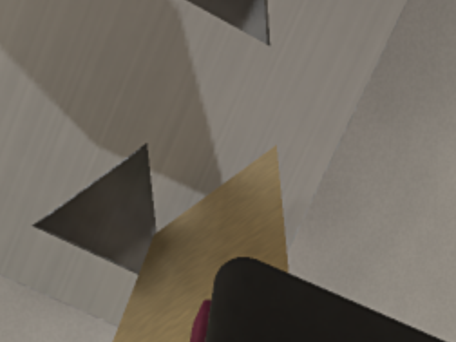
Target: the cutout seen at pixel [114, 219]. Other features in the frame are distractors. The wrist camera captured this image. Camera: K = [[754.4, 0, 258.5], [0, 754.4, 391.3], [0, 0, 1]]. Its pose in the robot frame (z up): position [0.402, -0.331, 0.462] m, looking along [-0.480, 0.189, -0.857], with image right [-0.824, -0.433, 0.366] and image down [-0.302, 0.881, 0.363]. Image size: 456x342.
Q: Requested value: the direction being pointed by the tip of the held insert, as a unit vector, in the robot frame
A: [-0.27, -0.27, -0.92]
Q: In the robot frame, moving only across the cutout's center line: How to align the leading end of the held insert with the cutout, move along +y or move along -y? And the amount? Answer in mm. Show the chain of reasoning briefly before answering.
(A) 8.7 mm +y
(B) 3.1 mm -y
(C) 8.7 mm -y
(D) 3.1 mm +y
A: Move right ≈ -20.4 mm, along [-0.86, -0.44, 0.26]
Move down in the image ≈ -0.3 mm, along [-0.42, 0.90, 0.13]
y: -20.4 × -0.44 + -0.3 × 0.9 = 8.7 mm
Answer: A
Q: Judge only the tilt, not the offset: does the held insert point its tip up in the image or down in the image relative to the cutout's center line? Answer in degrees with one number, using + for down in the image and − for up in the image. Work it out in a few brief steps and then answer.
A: Tip at (240,223)
10 mm back along its center line: (238,244)
If it were straight, that would be at (245,226)
The difference has a component of 17.4 px down in the image
At about 7.0 px/mm, that's 17.4 / 7.0 = 2.5 mm
Its rear end leans asin(2.5 / 10) = 14° that way, so its tip points up in the image
Answer: -14
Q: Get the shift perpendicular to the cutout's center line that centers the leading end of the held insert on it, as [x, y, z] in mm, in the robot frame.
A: [17.7, 8.6, -5.4]
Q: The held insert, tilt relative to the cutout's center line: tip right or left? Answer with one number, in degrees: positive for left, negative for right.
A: -6
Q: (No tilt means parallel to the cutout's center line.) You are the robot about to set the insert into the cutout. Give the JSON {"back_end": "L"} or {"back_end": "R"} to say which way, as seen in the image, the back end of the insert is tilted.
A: {"back_end": "L"}
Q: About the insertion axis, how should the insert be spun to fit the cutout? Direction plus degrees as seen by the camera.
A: CW 2°
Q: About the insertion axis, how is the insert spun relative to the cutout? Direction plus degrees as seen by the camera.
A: CCW 2°
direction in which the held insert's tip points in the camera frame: [0.00, -0.49, 0.87]
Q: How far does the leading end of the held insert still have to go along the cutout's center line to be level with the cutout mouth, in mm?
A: Unclear when looking along the axis: about 6 to 21 mm. A side view would help.
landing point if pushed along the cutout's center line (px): (234,220)
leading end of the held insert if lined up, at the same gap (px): (108,222)
